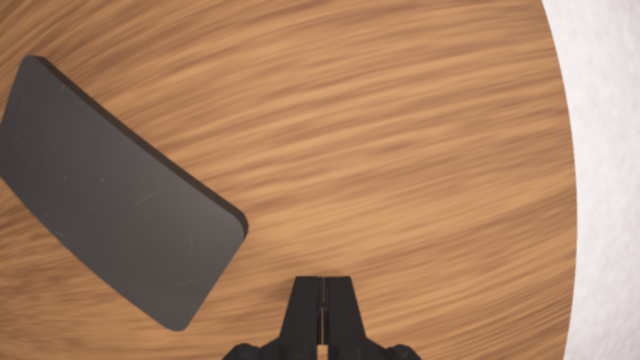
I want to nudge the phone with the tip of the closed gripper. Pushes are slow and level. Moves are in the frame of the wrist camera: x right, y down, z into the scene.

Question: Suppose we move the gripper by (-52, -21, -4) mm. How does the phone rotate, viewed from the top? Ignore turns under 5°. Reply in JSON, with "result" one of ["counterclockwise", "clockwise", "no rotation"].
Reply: {"result": "no rotation"}
